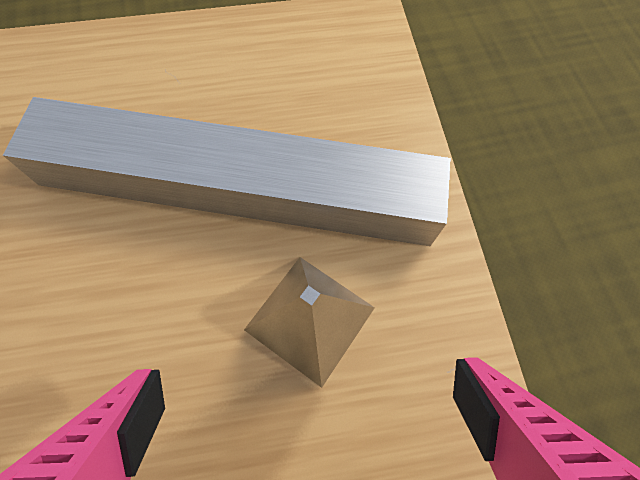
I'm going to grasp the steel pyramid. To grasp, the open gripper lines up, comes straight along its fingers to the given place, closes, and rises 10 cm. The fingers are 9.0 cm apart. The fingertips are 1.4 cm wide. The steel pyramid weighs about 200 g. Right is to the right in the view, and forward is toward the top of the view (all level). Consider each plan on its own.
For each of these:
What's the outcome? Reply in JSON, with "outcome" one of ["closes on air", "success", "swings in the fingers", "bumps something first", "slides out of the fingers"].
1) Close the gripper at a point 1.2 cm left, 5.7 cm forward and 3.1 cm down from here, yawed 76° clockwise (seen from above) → {"outcome": "bumps something first"}
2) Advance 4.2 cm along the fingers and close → {"outcome": "slides out of the fingers"}
